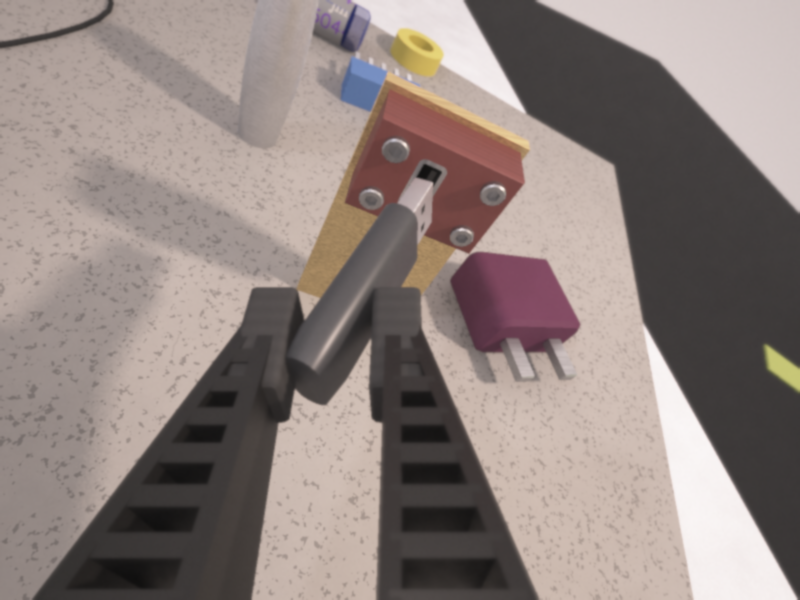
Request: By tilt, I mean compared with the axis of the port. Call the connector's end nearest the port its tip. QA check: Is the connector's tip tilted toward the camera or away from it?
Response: The tip is tilted 5° toward the camera.
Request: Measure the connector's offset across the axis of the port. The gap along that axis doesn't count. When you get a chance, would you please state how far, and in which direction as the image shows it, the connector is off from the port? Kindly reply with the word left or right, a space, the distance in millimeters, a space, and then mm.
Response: right 0.7 mm
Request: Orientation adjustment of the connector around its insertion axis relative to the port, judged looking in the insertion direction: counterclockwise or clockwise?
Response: clockwise
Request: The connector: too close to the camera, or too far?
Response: Too close
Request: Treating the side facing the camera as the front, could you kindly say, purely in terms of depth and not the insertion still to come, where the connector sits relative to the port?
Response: In front of it
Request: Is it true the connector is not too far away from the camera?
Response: Yes
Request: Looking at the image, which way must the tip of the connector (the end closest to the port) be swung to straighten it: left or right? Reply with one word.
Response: left
